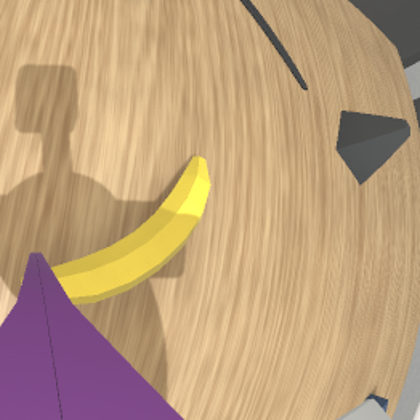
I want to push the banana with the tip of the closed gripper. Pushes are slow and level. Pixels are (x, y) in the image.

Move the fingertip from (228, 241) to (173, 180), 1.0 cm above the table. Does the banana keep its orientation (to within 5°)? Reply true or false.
false
